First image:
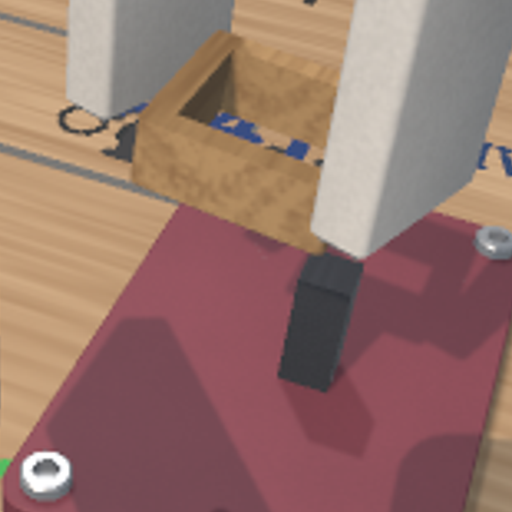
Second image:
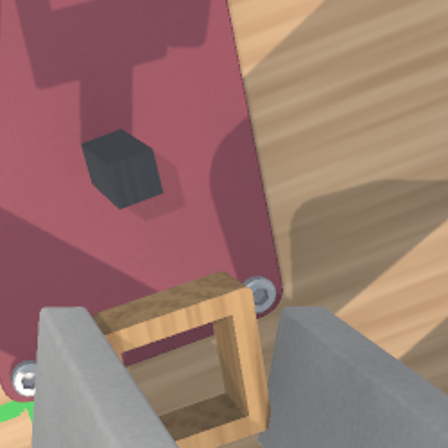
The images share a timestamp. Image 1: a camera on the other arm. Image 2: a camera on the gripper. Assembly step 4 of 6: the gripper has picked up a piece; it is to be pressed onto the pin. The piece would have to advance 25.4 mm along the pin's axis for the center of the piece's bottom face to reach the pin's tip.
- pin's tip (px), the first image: [331, 271]
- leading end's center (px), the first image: [259, 168]
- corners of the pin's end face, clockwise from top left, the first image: [312, 248], [364, 263], [351, 296], [297, 279]
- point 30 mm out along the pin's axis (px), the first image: [379, 70]
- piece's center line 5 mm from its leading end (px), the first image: [268, 129]
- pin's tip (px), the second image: [135, 179]
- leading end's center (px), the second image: [165, 363]
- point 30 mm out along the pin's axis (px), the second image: [202, 230]
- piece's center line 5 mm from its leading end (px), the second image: [178, 377]
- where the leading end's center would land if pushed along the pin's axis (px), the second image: [117, 303]
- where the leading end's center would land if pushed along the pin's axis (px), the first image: [230, 340]
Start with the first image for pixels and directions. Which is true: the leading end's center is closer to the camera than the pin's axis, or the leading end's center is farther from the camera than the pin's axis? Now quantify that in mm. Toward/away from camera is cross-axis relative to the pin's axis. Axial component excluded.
17.3 mm closer
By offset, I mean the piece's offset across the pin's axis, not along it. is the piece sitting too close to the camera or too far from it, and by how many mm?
too close to the camera, 17.3 mm
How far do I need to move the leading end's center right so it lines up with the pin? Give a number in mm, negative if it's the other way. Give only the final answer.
+10.9
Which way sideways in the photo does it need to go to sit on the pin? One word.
right
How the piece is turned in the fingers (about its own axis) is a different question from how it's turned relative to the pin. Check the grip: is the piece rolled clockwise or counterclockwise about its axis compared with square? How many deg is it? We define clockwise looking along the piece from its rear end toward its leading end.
18° counterclockwise
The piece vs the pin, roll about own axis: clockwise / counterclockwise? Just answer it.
clockwise
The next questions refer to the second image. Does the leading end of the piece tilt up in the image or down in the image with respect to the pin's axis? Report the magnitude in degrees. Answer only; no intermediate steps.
2° down
